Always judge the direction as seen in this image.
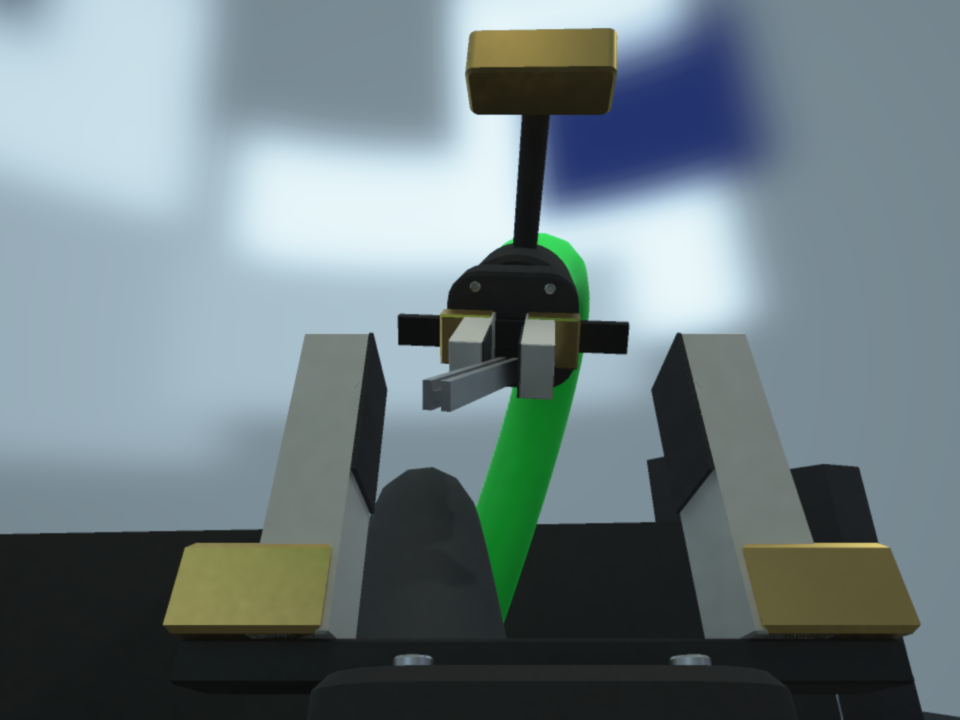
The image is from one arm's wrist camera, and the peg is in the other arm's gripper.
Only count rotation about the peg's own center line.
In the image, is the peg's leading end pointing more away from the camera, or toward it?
toward
